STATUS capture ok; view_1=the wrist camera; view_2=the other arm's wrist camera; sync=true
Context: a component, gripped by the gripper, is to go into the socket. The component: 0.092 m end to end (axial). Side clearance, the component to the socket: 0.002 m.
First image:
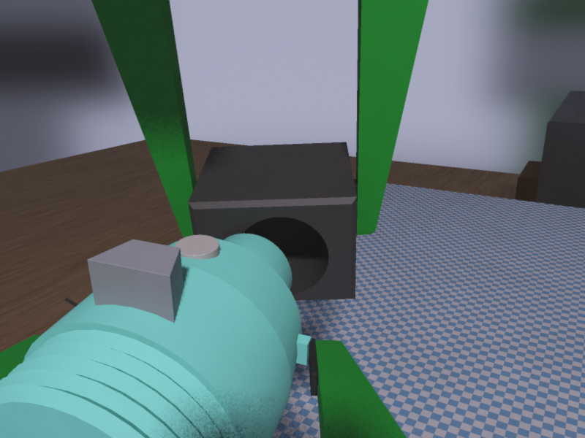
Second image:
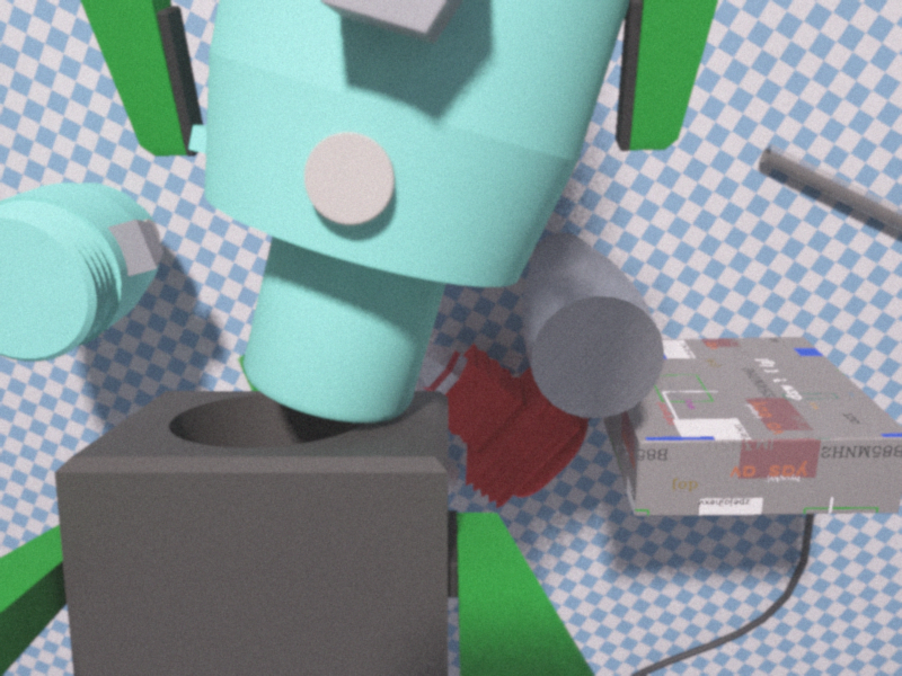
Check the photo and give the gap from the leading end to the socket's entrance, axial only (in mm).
5.4 mm
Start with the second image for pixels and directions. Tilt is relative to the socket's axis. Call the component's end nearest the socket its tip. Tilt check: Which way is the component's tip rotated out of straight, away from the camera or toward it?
The tip is rotated 8° away from the camera.
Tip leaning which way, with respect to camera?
Away from the camera.
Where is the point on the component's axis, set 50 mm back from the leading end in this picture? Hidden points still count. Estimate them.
(403, 93)
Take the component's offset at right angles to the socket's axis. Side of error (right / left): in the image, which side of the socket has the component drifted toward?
Right
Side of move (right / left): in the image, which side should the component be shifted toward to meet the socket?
Left
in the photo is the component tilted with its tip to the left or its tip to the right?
left
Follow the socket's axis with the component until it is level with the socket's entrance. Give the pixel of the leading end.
(328, 415)
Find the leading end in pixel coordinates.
(327, 385)
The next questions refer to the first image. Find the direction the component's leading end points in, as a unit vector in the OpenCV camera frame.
[0.30, -0.41, 0.86]
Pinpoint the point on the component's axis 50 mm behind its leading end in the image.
(182, 363)
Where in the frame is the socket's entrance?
(281, 258)
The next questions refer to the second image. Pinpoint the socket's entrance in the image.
(271, 417)
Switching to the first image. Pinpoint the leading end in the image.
(253, 269)
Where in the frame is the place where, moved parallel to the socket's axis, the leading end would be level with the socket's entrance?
(254, 260)
